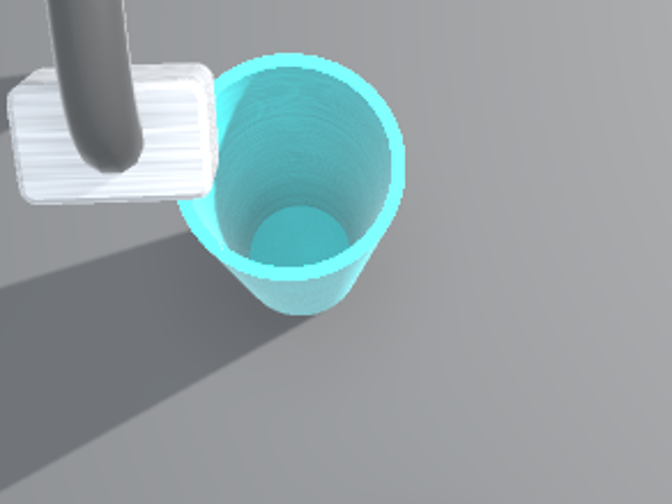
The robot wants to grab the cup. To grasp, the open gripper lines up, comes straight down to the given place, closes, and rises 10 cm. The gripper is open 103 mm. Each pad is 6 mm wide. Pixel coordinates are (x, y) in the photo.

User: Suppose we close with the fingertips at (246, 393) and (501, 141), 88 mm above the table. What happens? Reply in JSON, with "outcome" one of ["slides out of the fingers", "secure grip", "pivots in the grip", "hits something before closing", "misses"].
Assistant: {"outcome": "slides out of the fingers"}
